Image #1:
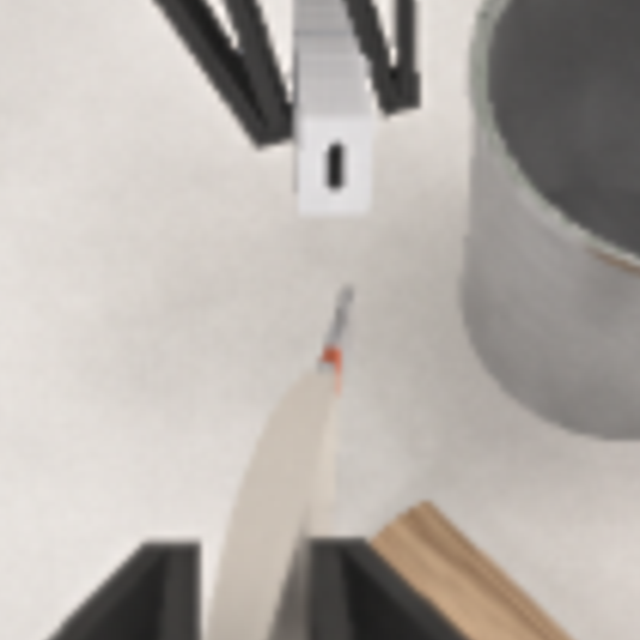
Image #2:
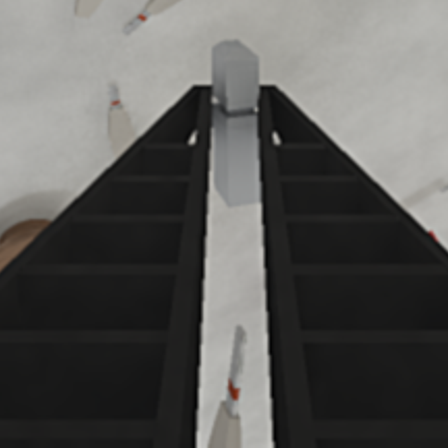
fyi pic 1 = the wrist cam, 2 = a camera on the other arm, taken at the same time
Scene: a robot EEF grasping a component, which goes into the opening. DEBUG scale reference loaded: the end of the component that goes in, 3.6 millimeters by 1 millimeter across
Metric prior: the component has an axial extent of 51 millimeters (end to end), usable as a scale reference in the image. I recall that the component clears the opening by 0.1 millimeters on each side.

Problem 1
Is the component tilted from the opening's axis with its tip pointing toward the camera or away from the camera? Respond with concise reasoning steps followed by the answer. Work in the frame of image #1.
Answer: Tip at [349, 310]
30 mm back along its center line: [277, 563]
If it were straight, that would be at [373, 594]
The difference has a component of 32.1 px toward the camera
At about 15.34 px/mm, that's 32.1 / 15.34 = 2.1 mm
Its tail end leans asin(2.1 / 30) = 4° that way, so its tip points away from the camera
Answer: away
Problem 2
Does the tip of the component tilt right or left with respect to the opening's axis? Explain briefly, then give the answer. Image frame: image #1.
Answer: Tip at [349, 310]
30 mm back along its center line: [277, 563]
If it were straight, that would be at [373, 594]
The difference has a component of 92.4 px left
At about 18.84 px/mm, that's 92.4 / 18.84 = 4.9 mm
Its tail end leans asin(4.9 / 30) = 9° that way, so its tip points right
Answer: right
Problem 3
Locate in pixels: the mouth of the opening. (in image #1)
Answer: [335, 166]
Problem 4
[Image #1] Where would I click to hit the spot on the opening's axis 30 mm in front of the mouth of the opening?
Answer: [354, 391]
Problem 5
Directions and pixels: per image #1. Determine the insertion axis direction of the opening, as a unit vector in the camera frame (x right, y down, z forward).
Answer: [0.01, -0.43, 0.90]
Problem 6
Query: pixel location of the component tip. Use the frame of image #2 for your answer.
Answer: [241, 330]
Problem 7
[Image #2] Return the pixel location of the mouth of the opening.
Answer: [237, 195]
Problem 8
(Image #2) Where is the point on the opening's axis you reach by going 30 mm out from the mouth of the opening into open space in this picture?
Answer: [240, 373]
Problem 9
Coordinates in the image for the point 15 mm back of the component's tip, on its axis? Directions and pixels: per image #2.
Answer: [229, 422]
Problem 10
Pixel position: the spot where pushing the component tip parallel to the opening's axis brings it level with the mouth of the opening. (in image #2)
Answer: [239, 197]
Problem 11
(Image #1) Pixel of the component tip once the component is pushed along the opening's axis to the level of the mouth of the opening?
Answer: [336, 152]
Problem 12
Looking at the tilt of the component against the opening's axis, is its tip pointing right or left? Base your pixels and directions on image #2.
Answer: right
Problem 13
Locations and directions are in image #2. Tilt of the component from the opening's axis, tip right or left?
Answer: right
